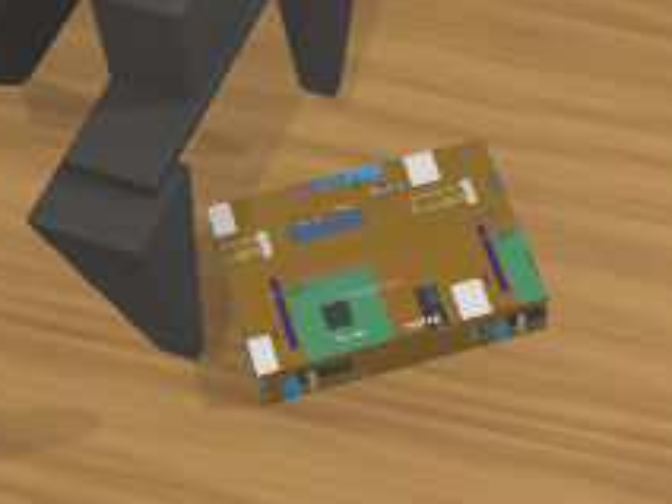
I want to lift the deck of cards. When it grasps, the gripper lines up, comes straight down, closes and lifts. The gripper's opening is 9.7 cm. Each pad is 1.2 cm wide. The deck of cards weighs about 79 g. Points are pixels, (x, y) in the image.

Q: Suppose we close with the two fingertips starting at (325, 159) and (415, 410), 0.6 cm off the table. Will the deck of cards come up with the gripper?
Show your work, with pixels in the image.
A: Way in: clear.
The fingers overlap it by 1.2 cm from their tips.
Width at the pads: 6.2 cm
Once gripped, the pads press on it head-on.
Weight: about 79 g
Center of mass: (376, 268), 0.3 cm horizontally from the middle of where it's gripped
The pads can hold that.
Answer: Yes
